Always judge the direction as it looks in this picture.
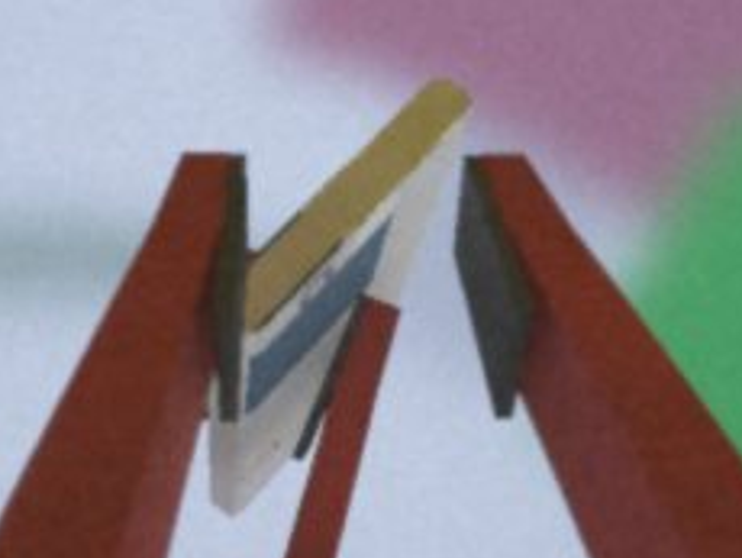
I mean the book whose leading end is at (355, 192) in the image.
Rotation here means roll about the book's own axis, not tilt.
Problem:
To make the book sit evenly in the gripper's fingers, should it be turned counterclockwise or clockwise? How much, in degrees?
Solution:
counterclockwise, 17°
